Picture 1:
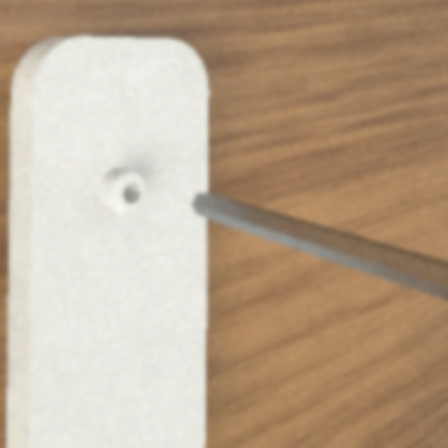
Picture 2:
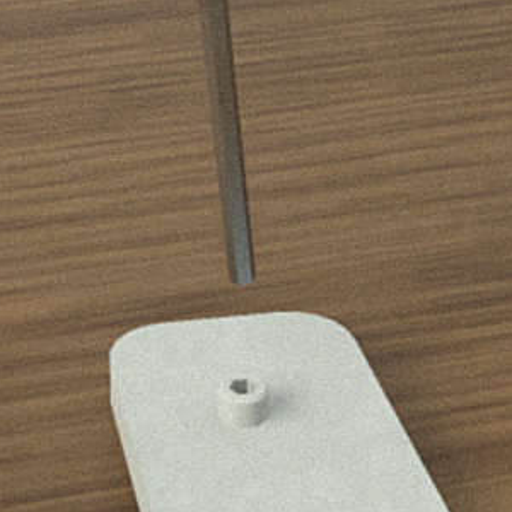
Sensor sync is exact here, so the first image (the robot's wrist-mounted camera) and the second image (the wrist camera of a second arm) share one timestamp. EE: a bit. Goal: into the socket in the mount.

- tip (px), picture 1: (200, 202)
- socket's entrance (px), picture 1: (132, 192)
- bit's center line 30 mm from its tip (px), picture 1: (396, 264)
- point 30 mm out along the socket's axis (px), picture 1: (296, 237)
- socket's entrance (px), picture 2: (243, 386)
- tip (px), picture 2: (242, 279)
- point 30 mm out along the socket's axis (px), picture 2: (246, 165)
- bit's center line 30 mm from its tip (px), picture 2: (218, 49)
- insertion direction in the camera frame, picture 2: [0.04, 0.91, 0.41]
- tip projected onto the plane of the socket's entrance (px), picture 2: (241, 381)
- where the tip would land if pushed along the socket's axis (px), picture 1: (132, 185)
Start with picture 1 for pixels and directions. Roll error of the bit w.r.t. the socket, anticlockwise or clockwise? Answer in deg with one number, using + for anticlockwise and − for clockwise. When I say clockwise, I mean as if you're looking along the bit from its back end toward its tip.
1
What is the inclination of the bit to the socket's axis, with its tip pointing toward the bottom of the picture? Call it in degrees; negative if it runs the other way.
-2
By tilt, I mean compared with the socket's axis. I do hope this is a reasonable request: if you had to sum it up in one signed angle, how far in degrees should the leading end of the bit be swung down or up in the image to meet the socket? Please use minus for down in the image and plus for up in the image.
-2°
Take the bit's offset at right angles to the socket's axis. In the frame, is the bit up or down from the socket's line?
It's up from the line in the frame.
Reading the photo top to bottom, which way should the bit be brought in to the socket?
Toward the bottom
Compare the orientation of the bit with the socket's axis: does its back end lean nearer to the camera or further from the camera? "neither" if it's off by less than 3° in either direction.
nearer
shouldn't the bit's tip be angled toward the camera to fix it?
yes
